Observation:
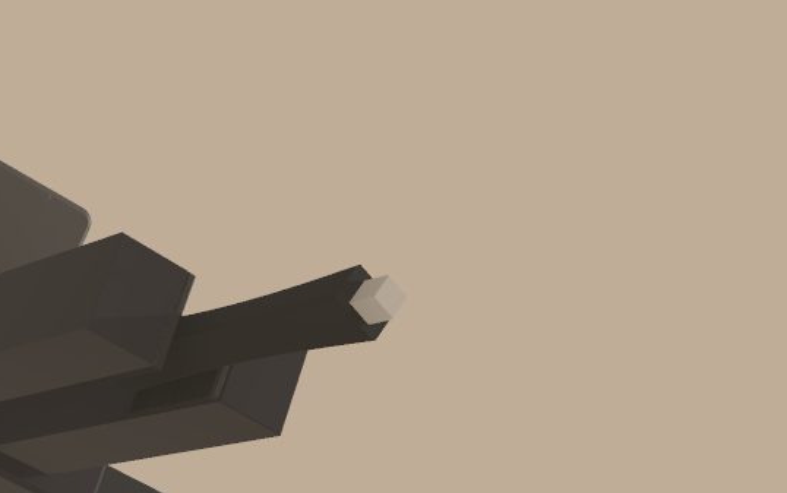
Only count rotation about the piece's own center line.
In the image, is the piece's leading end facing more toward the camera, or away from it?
Toward
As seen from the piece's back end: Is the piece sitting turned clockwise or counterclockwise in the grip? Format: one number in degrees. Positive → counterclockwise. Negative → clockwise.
18
